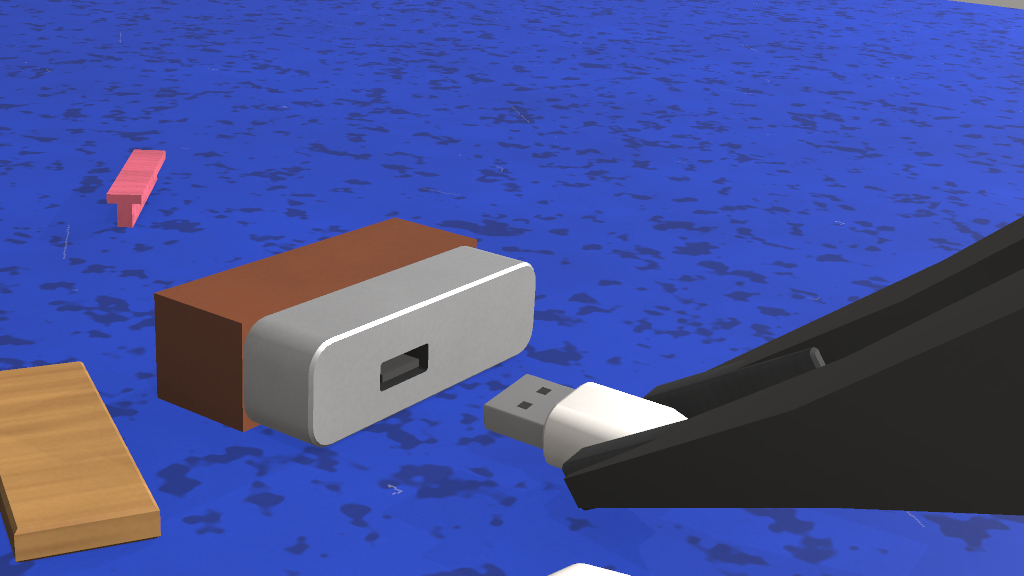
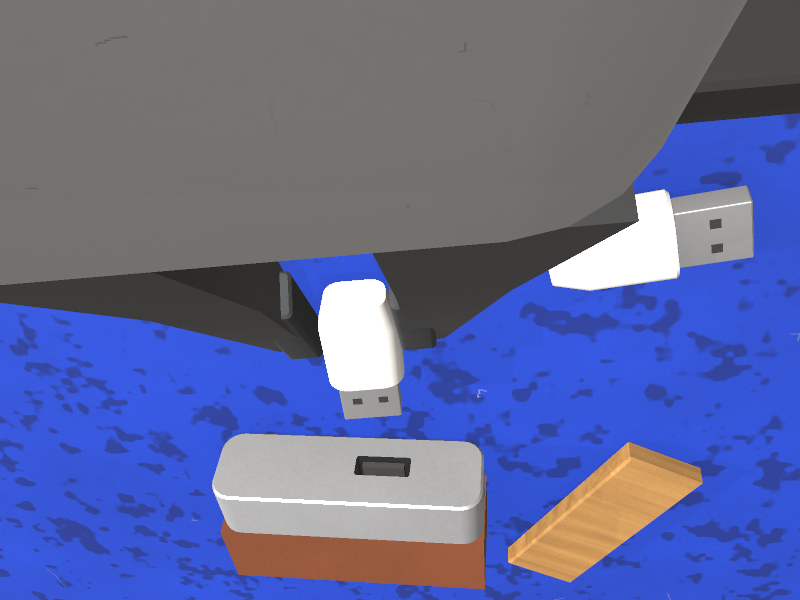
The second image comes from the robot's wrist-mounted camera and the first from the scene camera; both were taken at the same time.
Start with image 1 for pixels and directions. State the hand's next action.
Roll the gripped plug 8° clockwise, as seen from its rear end. Then slide it straight in.
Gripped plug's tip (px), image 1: (505, 400)
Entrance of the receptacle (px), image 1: (404, 367)
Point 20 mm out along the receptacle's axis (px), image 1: (501, 399)
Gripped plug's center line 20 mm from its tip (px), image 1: (612, 437)
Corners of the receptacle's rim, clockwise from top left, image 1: (380, 363), (428, 342), (427, 370), (379, 392)
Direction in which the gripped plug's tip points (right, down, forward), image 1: [-0.82, -0.24, 0.53]
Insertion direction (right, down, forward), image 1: [-0.81, -0.23, 0.53]
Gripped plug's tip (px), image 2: (373, 409)
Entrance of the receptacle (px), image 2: (382, 466)
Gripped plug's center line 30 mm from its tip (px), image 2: (356, 307)
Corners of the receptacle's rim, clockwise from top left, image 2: (356, 455), (411, 457), (409, 477), (353, 474)
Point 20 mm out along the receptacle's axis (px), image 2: (373, 411)
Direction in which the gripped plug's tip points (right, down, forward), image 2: [0.09, 0.73, 0.68]
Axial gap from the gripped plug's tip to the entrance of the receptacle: 20.9 mm
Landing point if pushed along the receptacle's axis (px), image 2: (383, 467)
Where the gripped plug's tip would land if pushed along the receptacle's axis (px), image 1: (404, 366)
